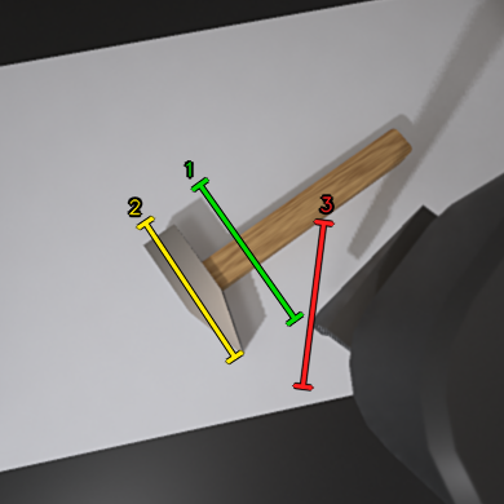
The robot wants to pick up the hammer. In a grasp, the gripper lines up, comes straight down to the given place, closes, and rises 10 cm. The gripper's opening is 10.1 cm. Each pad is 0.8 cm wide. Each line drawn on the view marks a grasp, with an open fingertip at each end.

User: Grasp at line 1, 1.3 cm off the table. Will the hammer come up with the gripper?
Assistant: Yes.
